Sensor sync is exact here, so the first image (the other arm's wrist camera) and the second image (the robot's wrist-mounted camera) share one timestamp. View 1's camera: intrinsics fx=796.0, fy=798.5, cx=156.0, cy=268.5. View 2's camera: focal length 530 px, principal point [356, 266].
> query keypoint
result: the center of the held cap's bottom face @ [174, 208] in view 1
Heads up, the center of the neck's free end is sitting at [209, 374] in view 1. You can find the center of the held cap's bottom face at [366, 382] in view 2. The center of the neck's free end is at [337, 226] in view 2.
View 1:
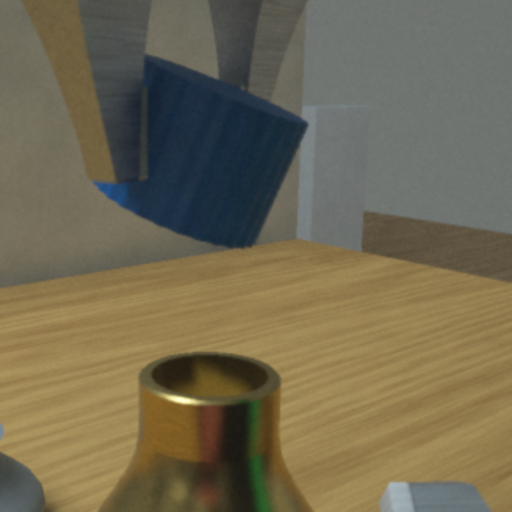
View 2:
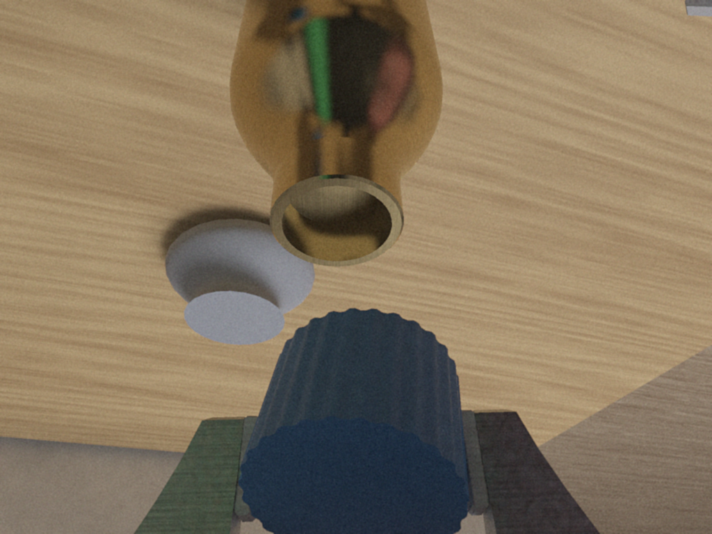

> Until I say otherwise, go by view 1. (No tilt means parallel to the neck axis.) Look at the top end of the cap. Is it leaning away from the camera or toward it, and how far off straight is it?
Toward the camera, 4 degrees
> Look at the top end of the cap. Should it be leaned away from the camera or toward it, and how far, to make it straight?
Away from the camera, 4 degrees
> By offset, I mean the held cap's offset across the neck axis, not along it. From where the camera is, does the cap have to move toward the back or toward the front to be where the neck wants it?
back
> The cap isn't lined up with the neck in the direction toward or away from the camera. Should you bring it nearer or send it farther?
Farther
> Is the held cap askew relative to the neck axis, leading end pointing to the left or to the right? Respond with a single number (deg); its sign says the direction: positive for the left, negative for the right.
22
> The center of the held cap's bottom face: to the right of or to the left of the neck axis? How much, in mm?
Left, 7.2 mm
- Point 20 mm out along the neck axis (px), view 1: [211, 276]
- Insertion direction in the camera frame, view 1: [0.00, 0.97, 0.23]
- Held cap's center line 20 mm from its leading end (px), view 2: [354, 475]
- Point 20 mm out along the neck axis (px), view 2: [337, 304]
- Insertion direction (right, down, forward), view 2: [-0.02, -0.79, 0.62]
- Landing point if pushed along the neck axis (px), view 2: [361, 242]
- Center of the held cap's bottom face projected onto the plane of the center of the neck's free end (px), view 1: [173, 376]
